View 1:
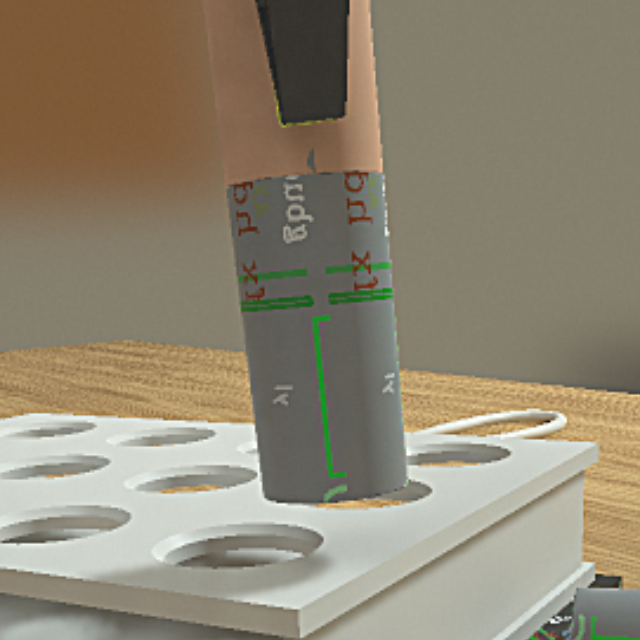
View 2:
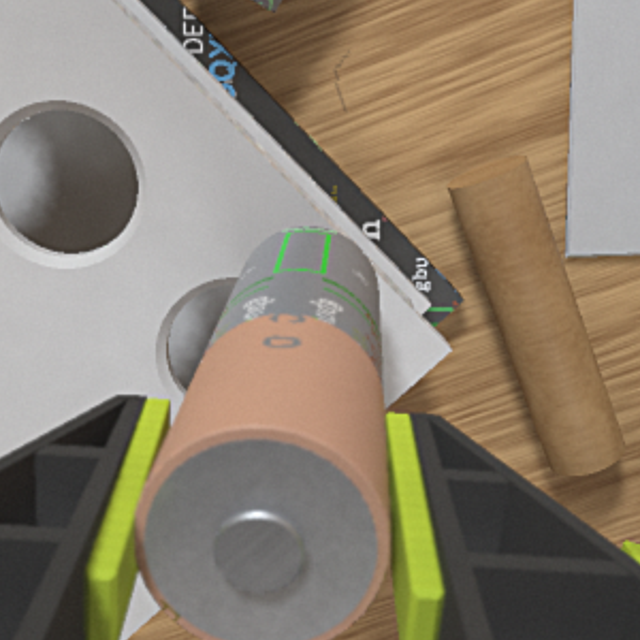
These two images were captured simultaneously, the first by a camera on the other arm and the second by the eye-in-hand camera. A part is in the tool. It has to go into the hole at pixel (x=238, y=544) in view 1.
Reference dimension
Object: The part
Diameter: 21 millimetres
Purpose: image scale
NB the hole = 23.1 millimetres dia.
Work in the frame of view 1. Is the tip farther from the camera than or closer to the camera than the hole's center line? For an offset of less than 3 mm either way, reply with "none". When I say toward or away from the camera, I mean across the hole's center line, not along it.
closer

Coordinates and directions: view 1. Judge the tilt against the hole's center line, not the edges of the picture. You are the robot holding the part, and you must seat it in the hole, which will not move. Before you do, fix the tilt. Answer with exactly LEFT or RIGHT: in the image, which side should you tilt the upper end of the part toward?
RIGHT

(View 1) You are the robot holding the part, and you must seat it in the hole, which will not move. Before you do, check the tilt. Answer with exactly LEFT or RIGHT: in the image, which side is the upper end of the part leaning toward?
LEFT

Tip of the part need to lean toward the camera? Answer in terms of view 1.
No

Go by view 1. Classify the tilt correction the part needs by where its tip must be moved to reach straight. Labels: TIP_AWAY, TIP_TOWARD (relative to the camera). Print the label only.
TIP_AWAY

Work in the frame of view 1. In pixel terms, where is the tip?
[336, 490]

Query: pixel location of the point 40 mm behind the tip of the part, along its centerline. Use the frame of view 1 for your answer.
[306, 194]

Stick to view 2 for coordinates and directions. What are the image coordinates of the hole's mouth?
[236, 355]

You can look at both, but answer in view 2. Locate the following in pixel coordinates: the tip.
[308, 294]

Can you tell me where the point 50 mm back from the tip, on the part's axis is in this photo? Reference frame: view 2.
[280, 439]

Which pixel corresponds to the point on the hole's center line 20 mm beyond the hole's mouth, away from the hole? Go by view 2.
[226, 400]

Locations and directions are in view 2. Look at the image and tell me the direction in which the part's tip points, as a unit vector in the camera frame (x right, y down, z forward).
[0.04, -0.27, 0.96]

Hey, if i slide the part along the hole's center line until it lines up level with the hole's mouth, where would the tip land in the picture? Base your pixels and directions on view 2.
[308, 278]

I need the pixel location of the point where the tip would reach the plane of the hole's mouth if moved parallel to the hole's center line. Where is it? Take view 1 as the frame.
[339, 553]

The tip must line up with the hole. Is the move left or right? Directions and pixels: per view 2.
left

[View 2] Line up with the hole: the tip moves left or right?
left
